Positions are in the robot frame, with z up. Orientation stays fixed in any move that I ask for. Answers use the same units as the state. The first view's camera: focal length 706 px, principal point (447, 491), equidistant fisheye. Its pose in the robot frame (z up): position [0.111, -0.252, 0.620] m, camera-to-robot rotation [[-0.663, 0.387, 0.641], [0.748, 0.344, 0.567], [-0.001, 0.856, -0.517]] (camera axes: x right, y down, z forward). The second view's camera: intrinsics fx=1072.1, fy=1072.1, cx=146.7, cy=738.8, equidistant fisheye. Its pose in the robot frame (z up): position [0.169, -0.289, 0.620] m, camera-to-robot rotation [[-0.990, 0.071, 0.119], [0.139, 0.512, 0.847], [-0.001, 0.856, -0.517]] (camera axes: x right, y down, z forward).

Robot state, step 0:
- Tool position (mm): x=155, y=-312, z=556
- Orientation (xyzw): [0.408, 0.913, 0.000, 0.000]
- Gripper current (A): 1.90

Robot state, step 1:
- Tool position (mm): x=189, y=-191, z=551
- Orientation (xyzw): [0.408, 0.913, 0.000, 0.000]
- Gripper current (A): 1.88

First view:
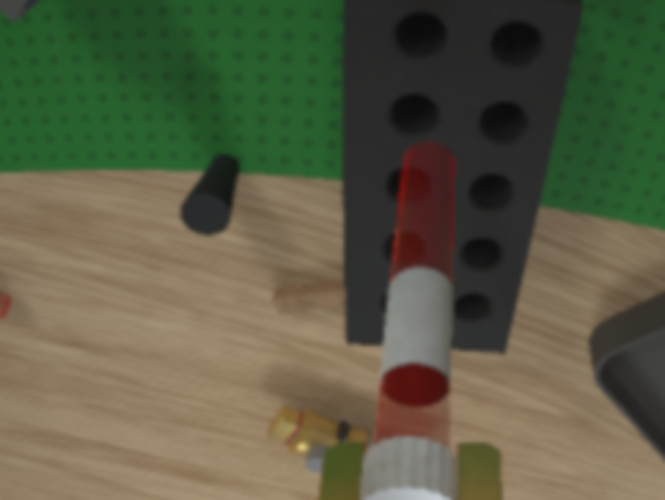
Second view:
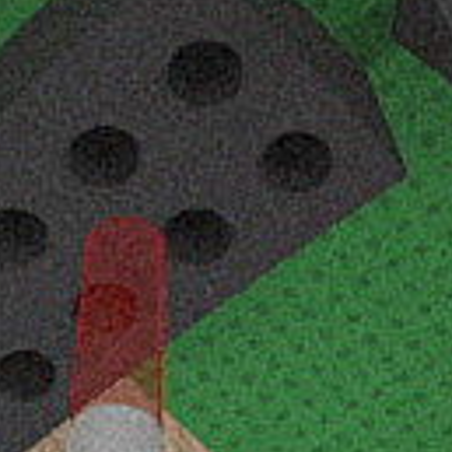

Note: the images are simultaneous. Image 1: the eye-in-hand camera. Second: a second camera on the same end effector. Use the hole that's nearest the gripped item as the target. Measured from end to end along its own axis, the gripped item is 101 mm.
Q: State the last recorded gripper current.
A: 1.88 A

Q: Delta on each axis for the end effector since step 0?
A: x=34, y=121, z=-5
